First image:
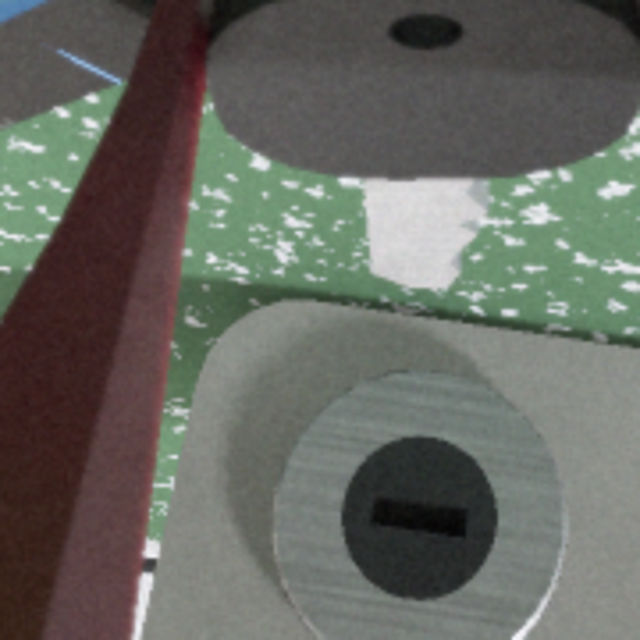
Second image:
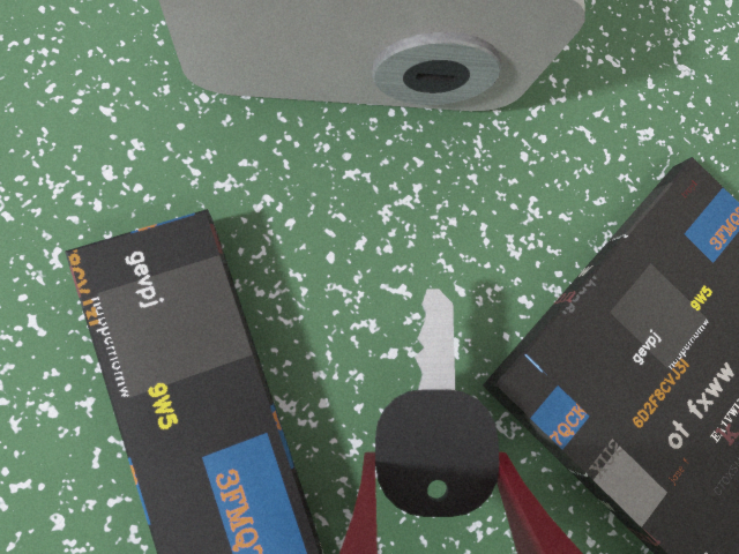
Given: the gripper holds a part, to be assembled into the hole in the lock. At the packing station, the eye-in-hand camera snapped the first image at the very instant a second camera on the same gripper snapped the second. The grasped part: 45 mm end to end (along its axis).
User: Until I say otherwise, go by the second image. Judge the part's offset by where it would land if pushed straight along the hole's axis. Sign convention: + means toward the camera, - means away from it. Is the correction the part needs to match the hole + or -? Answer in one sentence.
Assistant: The correction is +.

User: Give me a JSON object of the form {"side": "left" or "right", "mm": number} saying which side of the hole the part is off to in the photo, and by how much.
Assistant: {"side": "left", "mm": 2}

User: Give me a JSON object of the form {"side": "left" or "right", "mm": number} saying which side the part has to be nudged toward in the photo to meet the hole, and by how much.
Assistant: {"side": "right", "mm": 2}
